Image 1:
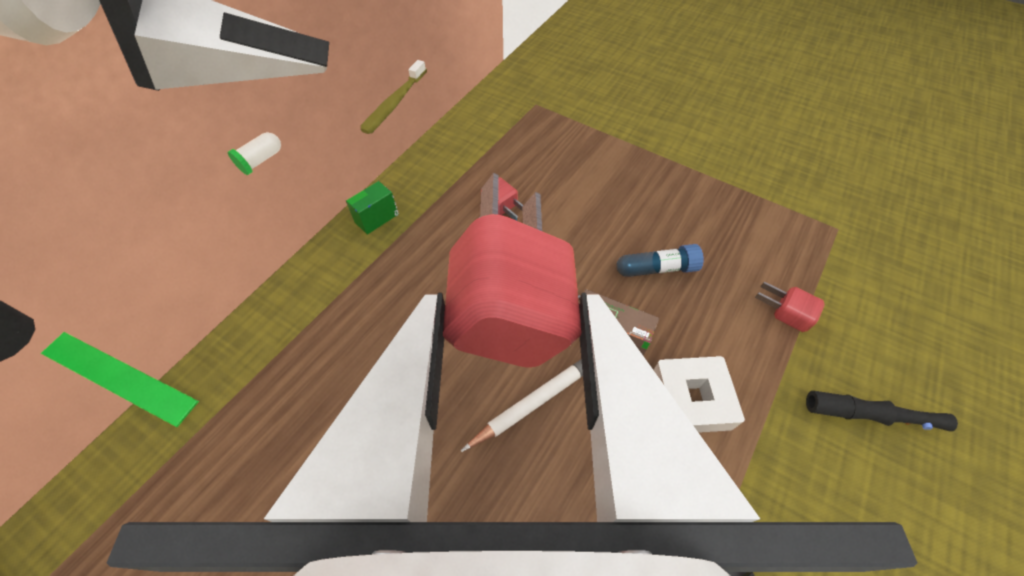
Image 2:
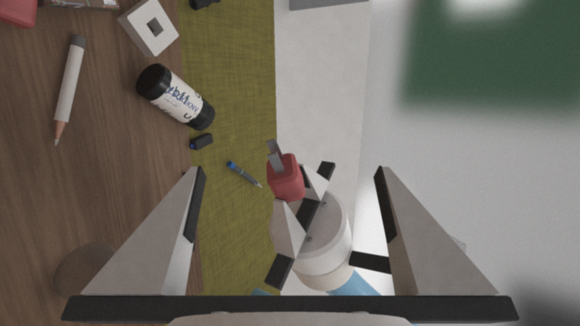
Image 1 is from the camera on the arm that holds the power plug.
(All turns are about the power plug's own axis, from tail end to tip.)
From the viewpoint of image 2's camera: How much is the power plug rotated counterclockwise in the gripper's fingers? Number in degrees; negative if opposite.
32
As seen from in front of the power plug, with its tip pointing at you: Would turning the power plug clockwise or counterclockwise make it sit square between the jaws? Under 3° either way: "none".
clockwise
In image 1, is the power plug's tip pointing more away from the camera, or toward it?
away
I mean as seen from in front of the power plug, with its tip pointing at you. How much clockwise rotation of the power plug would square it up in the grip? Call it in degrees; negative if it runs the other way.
32
